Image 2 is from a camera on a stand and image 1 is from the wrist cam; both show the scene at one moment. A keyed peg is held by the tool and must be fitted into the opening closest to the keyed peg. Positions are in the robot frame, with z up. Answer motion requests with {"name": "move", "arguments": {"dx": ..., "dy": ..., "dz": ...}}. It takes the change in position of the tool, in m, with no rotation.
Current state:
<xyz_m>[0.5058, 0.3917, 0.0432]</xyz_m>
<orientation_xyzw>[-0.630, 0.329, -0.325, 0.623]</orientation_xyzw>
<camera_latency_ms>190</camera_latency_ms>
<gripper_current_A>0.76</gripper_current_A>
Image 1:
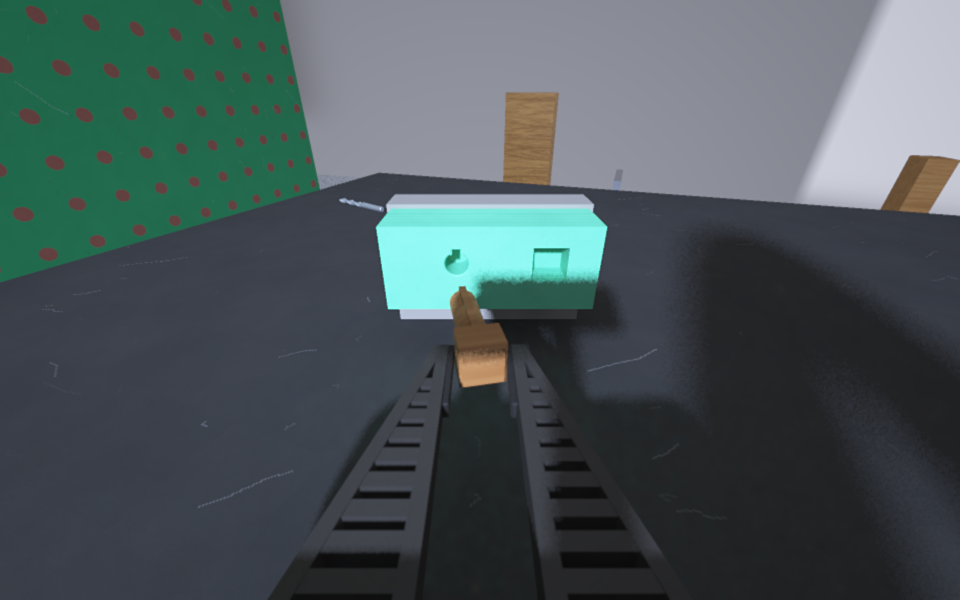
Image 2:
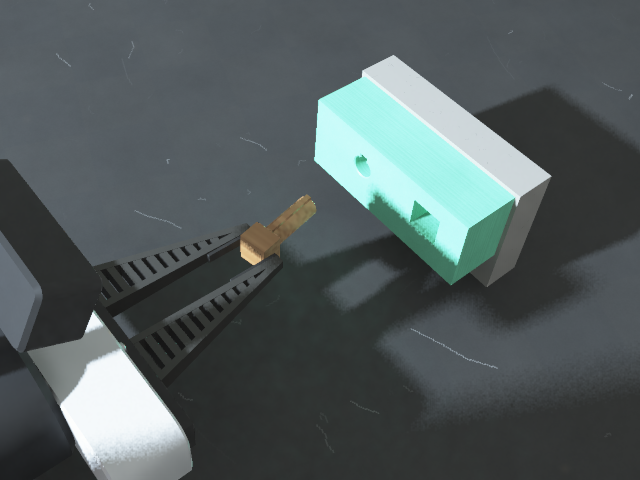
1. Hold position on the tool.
{"name": "move", "arguments": {"dx": 0.0000, "dy": 0.0000, "dz": 0.0000}}
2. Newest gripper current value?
0.76 A
